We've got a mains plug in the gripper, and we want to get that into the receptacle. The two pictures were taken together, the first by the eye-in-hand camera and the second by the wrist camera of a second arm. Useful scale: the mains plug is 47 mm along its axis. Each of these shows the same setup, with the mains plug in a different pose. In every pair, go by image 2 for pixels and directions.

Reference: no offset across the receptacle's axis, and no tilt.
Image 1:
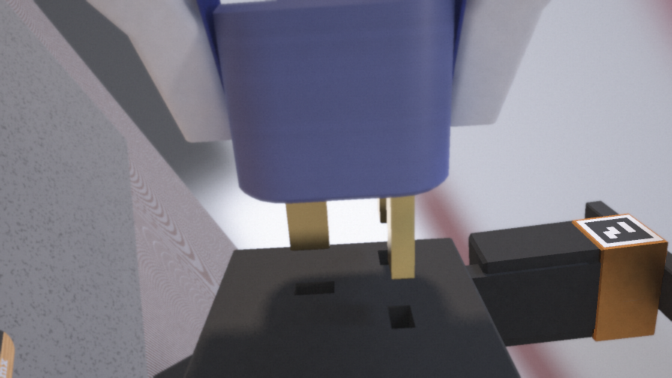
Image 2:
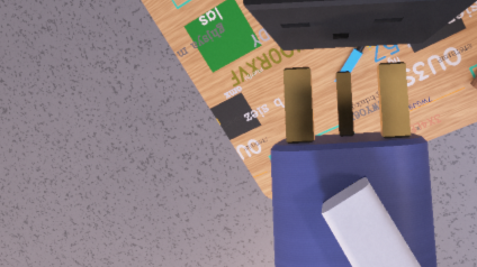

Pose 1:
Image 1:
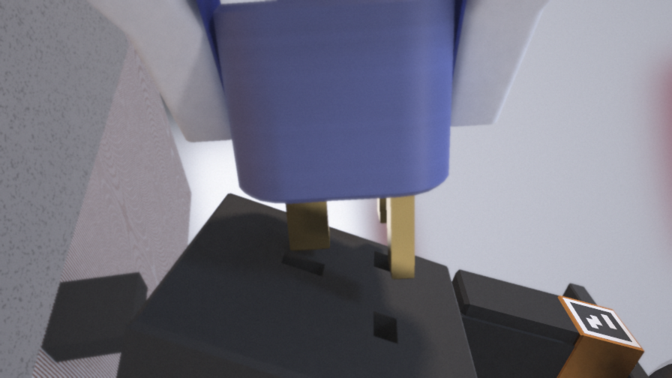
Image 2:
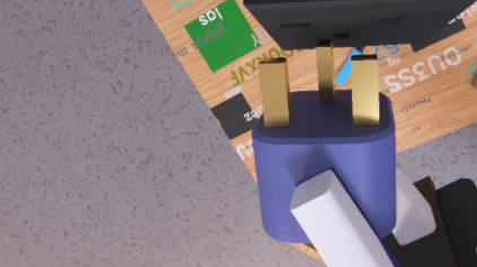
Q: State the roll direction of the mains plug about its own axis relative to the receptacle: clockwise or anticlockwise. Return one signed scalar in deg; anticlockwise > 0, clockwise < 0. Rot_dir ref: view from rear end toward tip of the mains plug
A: +5

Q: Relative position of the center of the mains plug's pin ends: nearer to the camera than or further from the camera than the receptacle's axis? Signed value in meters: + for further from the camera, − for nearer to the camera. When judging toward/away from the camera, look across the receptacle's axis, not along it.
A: +0.0002

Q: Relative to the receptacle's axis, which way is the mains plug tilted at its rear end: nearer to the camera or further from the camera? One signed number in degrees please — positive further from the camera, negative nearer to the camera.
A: +22
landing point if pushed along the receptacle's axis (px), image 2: (320, 32)

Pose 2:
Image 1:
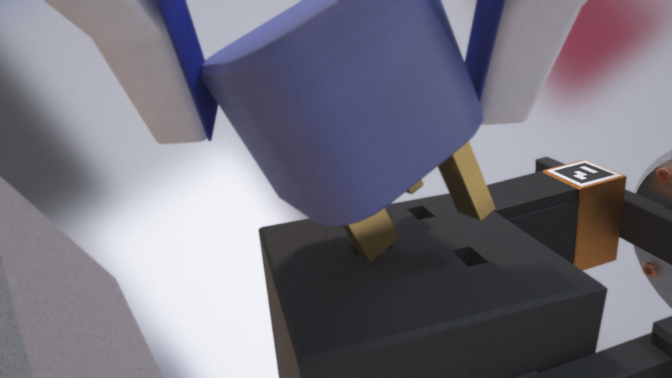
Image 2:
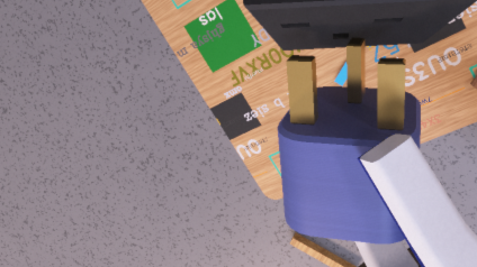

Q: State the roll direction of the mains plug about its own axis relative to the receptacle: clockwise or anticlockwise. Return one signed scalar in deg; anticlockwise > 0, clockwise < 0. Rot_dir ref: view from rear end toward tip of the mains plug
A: +12

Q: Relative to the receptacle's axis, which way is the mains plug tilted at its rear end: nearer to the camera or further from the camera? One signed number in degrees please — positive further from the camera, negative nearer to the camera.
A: +24

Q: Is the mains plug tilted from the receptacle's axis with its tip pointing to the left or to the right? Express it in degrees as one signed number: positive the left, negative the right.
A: -2
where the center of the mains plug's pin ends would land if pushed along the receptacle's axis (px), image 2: (350, 30)

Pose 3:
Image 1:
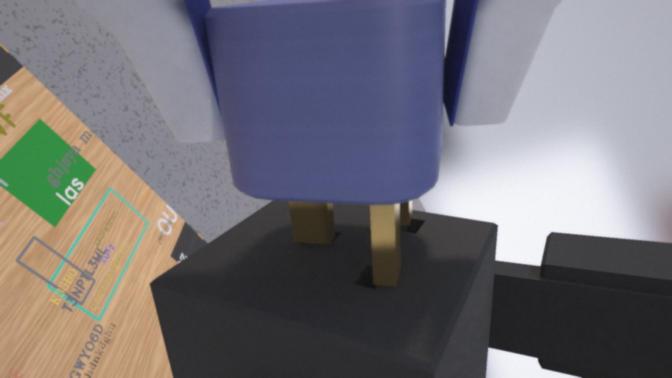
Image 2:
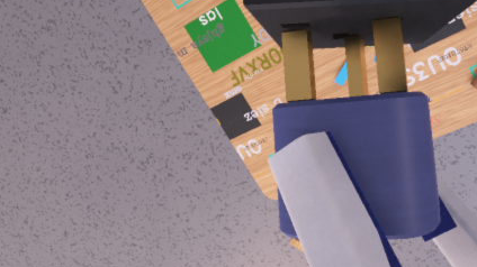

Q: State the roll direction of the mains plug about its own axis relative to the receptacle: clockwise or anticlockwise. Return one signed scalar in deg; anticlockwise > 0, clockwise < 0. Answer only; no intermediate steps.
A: +14

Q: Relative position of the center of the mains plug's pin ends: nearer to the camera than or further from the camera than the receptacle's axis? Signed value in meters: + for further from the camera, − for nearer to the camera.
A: -0.0006

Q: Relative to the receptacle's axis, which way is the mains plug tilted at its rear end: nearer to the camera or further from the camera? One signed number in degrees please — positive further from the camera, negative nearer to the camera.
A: 0

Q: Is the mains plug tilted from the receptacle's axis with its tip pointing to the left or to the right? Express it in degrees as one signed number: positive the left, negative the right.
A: +2
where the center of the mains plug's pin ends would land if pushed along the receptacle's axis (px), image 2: (348, 30)
